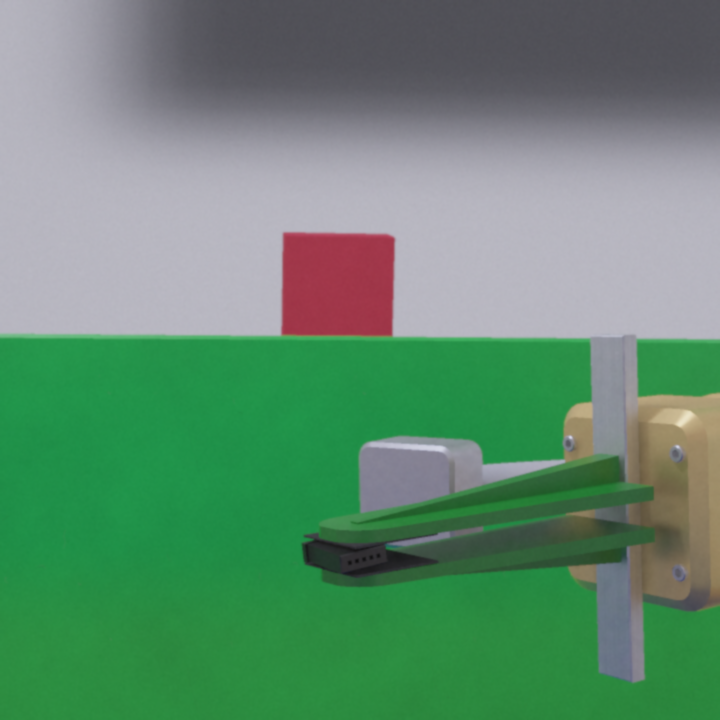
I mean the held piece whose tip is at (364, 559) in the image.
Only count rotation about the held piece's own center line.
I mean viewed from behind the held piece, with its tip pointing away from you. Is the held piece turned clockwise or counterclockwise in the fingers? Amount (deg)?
clockwise, 5°
